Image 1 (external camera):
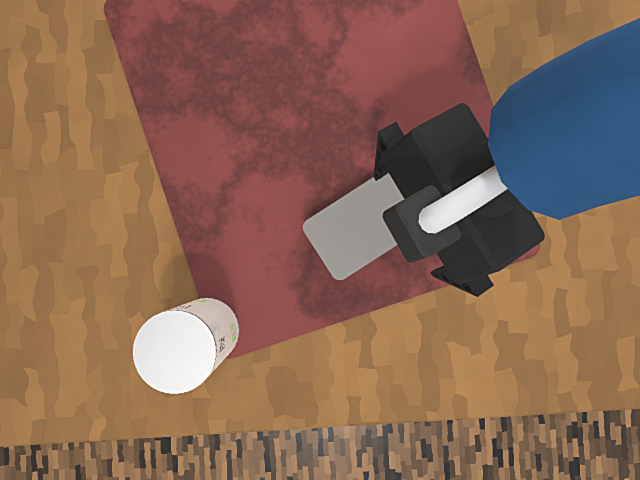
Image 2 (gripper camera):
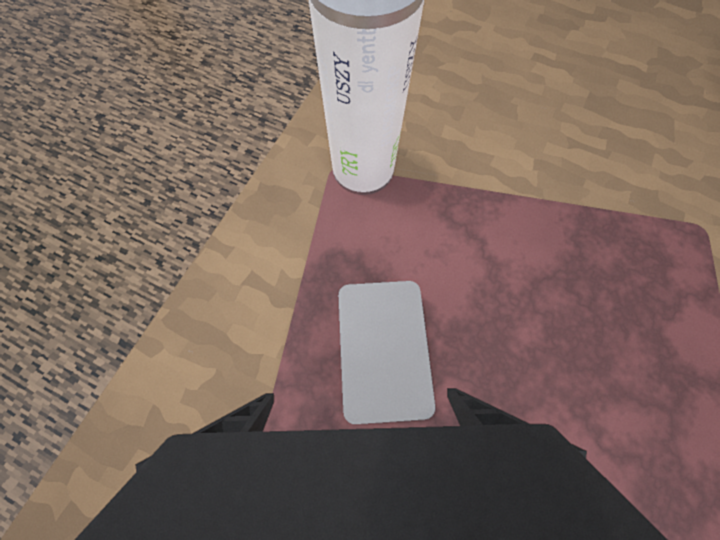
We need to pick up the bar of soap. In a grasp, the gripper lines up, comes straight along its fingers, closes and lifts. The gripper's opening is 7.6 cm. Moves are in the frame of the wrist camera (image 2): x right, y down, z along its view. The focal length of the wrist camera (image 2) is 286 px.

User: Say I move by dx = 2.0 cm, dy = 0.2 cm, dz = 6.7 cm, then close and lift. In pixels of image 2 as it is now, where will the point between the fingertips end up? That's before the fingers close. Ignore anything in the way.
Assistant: [389, 354]

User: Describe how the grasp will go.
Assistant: It's held firmly, and lifts cleanly.

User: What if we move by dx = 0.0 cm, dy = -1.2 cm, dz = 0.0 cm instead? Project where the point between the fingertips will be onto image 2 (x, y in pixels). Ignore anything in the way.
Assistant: [360, 367]

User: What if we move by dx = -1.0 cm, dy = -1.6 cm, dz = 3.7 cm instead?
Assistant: [343, 337]

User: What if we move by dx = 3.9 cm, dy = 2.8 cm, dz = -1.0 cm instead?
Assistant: [457, 474]

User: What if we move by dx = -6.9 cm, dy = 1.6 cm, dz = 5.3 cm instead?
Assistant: [250, 383]

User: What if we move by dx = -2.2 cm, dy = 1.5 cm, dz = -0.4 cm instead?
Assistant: [309, 433]

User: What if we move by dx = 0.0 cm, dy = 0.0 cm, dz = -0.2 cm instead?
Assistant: [360, 396]

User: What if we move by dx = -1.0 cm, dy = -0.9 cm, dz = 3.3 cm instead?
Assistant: [342, 353]
